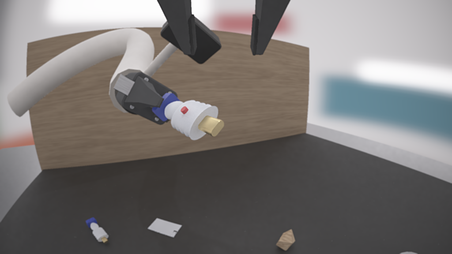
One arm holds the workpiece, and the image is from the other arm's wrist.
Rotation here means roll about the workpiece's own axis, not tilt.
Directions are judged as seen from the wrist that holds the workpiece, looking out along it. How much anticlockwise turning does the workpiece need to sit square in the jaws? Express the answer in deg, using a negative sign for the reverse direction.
-16
